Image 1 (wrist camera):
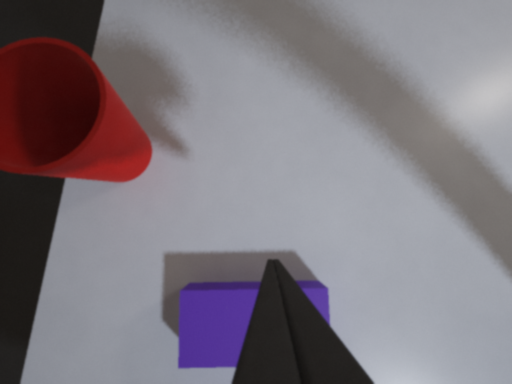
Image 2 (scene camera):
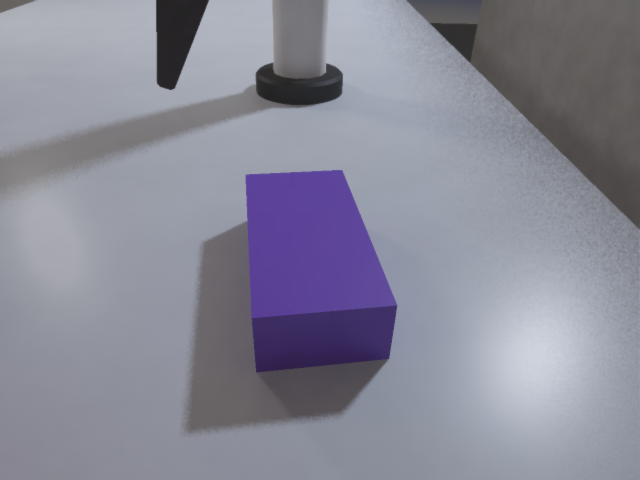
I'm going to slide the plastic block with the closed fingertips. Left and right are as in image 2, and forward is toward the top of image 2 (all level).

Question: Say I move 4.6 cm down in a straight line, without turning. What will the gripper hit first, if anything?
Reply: Nothing
